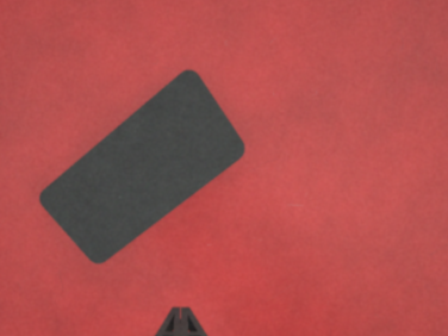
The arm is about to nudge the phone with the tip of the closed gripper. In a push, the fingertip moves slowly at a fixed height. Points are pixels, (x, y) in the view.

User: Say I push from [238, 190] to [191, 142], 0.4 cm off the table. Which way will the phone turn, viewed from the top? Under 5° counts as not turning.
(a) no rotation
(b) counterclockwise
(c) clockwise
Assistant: b
